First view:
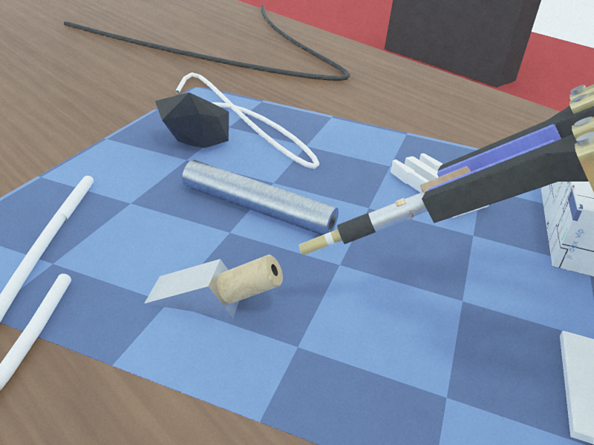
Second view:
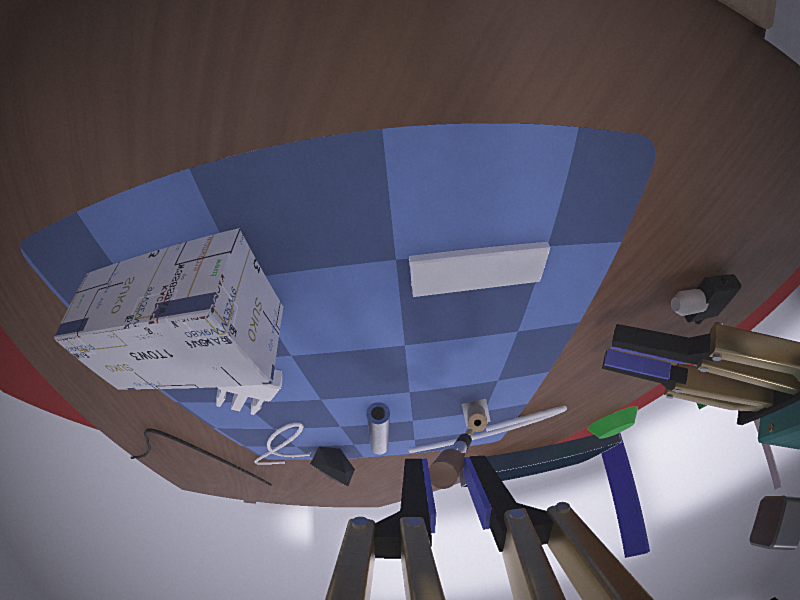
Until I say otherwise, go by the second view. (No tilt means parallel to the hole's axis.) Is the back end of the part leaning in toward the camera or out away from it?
toward

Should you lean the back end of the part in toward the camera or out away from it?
away

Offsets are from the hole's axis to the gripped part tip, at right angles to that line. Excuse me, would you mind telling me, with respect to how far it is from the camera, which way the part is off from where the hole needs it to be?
Too far from the camera

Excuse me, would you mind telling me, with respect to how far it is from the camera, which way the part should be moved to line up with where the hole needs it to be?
Nearer the camera

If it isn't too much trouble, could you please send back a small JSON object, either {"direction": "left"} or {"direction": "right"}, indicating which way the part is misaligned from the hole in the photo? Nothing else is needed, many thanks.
{"direction": "left"}

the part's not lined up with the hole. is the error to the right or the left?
to the left

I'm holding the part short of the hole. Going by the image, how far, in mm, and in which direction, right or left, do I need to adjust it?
5 mm, right

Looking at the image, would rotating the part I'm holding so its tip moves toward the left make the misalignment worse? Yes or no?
No

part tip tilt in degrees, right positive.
10.6

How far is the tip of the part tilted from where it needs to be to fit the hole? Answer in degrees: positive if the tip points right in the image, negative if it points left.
+10.6°
